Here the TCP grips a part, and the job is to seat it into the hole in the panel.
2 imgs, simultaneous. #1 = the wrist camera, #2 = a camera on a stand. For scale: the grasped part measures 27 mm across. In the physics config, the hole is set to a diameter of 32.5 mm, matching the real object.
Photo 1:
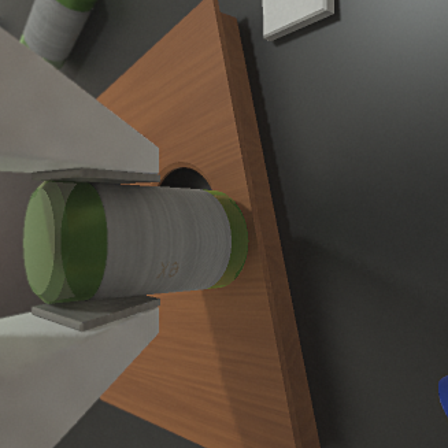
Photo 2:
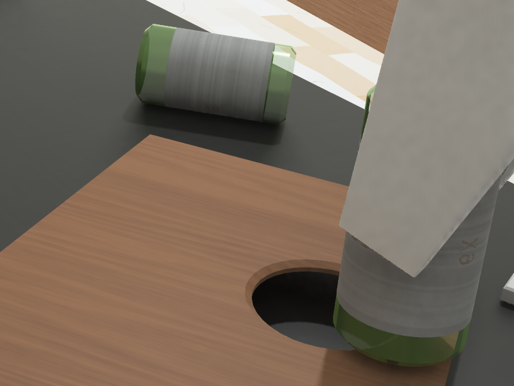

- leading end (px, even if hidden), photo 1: (215,238)
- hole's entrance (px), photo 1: (178,216)
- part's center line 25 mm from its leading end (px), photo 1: (140,239)
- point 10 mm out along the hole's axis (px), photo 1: (153,217)
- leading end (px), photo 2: (397,336)
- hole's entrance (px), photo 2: (326,301)
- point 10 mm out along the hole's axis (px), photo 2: (334,261)
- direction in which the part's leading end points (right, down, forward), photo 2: [-0.10, 0.92, 0.37]
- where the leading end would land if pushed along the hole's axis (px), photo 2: (395,346)
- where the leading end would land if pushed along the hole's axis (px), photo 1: (222,238)

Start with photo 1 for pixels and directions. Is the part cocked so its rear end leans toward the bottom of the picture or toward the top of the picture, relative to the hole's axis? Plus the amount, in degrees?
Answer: up, 3 degrees

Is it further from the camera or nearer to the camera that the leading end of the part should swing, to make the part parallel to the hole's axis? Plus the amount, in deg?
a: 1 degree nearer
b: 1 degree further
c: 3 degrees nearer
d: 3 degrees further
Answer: d

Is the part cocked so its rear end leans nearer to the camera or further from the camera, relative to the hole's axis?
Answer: further

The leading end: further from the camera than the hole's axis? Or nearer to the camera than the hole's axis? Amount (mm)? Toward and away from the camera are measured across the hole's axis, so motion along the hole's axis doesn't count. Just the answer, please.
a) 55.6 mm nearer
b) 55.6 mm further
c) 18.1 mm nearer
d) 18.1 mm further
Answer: c

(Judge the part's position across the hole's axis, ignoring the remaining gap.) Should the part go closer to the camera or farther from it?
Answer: Farther

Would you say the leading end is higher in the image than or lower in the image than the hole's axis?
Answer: lower
